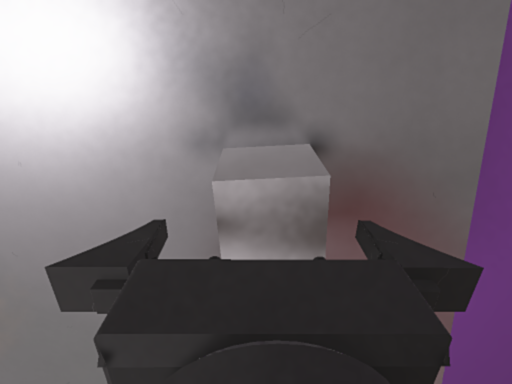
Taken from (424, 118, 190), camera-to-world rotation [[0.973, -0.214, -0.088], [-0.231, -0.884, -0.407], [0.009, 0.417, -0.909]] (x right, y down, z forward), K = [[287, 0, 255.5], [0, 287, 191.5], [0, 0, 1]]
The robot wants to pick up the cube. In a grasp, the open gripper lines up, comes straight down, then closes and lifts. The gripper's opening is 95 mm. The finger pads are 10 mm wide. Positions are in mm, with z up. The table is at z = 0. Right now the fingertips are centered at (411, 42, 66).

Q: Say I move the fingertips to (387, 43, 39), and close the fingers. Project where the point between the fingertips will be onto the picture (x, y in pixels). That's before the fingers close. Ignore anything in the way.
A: (221, 210)

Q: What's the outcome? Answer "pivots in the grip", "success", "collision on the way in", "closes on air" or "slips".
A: collision on the way in
